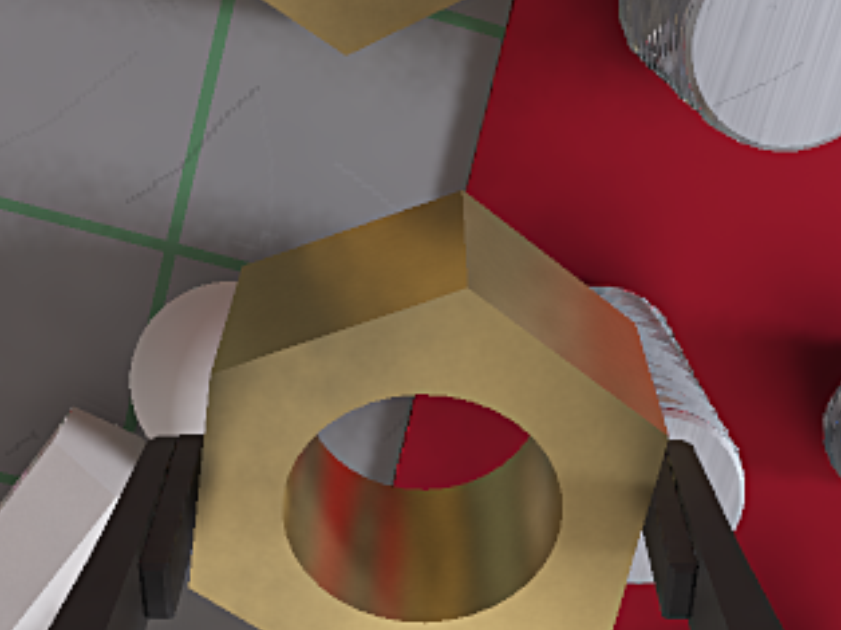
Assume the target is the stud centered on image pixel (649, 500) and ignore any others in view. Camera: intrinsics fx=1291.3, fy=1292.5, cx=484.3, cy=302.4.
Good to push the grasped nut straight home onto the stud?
No. Swing the grasped nut's back end 3° right and 8° toward the camera, pivoting on its leading end. Move the grasped nut 21.1 mm right and 25.9 mm away from the camera. Then slide it straight on.
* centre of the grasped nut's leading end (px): (424, 391)
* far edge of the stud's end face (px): (665, 579)
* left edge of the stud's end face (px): (559, 521)
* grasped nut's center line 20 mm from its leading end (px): (423, 511)
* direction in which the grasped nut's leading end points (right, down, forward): [-0.04, -0.46, 0.89]
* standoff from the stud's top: 14.3 mm
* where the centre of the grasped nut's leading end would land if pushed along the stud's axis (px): (422, 340)
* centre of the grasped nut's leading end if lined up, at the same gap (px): (672, 564)
